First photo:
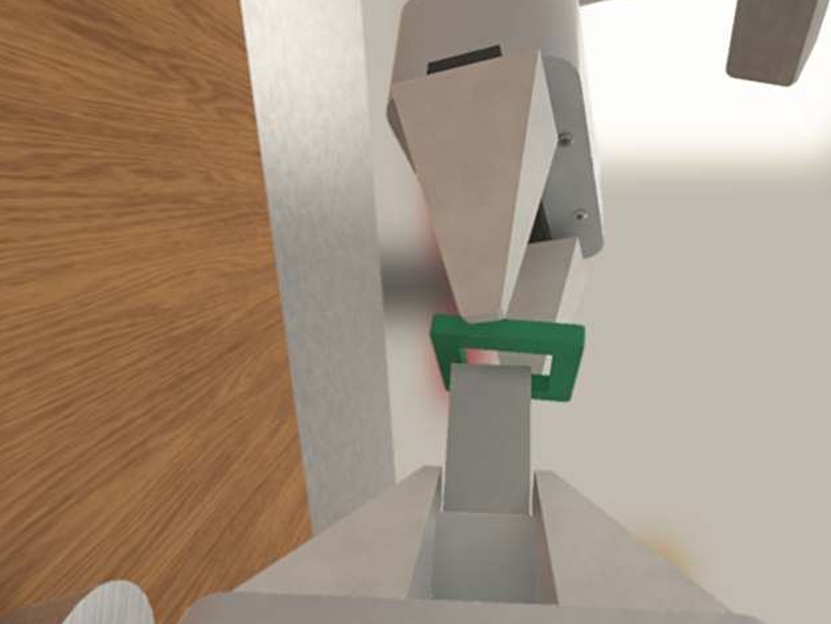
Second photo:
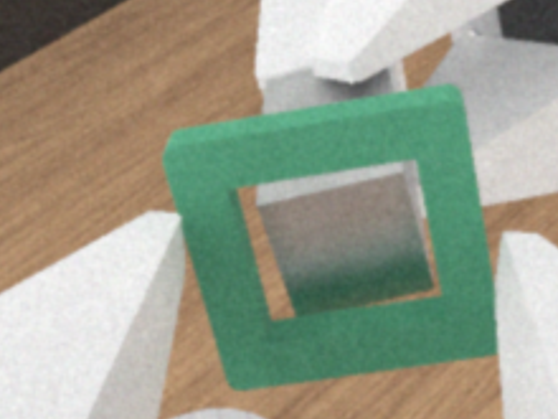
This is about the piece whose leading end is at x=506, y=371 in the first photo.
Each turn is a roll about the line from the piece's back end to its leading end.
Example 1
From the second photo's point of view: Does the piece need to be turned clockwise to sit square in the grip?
Yes
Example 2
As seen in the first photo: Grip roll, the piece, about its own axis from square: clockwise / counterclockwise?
Clockwise
